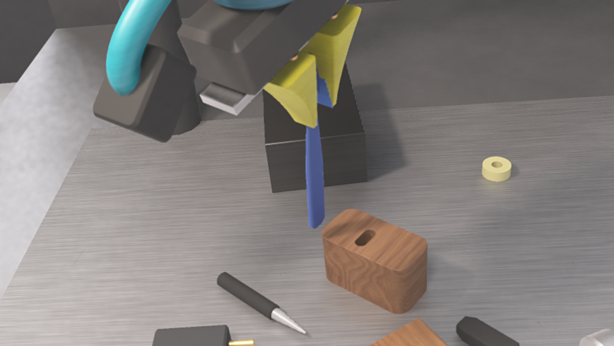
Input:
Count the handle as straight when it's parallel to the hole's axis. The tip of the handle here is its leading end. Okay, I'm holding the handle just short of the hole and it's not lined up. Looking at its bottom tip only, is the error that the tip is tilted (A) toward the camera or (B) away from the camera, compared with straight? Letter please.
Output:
B

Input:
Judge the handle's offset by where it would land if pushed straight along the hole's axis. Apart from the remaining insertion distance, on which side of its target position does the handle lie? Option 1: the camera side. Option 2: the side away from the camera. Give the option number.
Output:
2

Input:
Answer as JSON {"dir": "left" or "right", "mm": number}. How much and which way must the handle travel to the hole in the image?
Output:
{"dir": "right", "mm": 30.0}

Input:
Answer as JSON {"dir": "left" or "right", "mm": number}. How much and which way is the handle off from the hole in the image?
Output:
{"dir": "left", "mm": 30.0}

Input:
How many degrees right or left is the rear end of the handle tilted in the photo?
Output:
3° right.
